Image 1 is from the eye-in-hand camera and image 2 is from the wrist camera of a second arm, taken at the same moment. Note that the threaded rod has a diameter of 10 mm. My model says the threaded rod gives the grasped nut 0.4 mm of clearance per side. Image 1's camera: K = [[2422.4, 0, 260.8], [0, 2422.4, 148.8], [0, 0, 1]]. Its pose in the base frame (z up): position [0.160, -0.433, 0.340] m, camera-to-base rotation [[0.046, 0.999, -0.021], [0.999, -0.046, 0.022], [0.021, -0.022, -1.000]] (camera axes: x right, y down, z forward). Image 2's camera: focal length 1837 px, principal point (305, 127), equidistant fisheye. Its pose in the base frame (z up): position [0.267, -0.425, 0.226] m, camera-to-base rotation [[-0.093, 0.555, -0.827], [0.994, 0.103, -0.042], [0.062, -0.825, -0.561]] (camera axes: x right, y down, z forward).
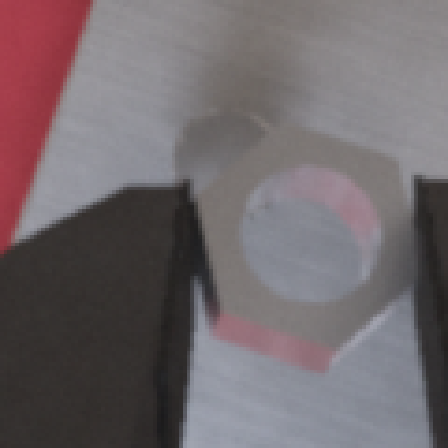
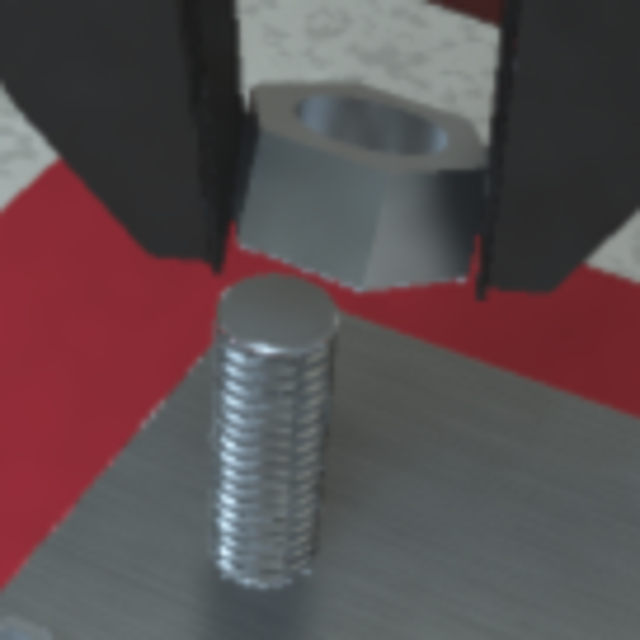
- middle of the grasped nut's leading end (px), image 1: (295, 262)
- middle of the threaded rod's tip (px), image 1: (228, 165)
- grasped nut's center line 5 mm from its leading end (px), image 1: (304, 246)
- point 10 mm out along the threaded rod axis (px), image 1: (229, 163)
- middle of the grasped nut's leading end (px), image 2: (345, 237)
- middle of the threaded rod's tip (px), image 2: (277, 310)
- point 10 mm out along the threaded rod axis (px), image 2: (284, 207)
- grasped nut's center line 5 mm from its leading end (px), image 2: (360, 171)
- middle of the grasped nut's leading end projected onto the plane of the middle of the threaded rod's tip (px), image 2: (331, 386)
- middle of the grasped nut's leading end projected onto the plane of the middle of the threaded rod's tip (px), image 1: (289, 258)
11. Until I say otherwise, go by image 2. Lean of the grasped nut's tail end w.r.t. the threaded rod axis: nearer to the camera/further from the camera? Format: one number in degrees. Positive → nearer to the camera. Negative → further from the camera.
-15.6
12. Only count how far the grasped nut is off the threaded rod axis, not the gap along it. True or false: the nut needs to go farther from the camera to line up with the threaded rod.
True
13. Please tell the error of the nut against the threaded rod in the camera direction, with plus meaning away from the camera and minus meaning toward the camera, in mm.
-8.3 mm
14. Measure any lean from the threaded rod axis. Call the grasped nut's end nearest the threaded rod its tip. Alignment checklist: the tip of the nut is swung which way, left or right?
left
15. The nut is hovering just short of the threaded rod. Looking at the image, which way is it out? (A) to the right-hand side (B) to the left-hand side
A
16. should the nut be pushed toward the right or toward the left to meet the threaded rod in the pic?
toward the left
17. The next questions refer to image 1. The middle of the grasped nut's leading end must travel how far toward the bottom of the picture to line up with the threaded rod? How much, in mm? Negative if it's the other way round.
-7.9
